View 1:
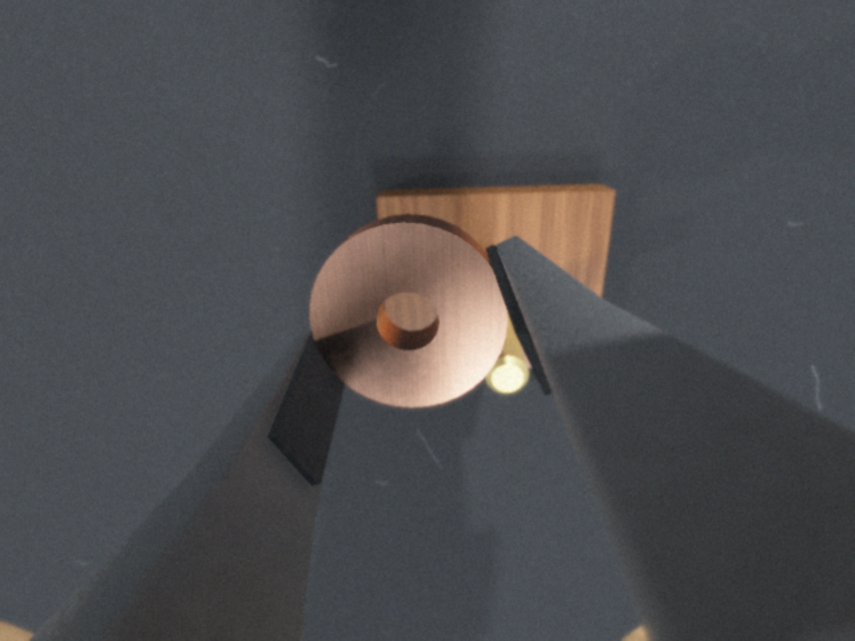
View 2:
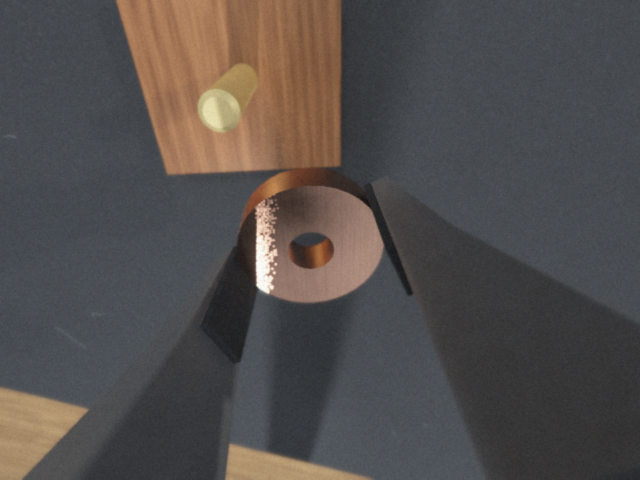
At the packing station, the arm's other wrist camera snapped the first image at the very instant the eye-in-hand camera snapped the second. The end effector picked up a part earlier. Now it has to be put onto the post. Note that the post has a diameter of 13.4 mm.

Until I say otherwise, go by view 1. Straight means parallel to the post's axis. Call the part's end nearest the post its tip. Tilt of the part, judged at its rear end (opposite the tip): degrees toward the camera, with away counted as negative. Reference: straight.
2.3°

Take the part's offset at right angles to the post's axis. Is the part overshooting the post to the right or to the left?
left

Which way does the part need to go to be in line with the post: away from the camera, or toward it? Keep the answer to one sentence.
It needs to go away from the camera.
